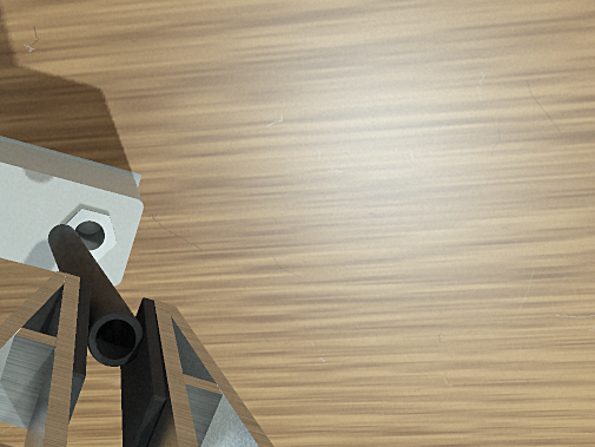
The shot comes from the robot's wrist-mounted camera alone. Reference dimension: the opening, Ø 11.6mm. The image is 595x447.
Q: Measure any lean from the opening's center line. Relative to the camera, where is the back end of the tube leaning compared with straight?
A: Toward the camera
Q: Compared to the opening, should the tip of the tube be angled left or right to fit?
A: Right.
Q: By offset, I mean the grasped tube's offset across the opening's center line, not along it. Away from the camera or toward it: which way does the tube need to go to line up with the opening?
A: away
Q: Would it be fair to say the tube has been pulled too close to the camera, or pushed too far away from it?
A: pulled
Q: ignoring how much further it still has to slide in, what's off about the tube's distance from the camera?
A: it's too close
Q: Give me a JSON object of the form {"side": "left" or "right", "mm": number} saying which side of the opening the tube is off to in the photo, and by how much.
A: {"side": "left", "mm": 9.5}
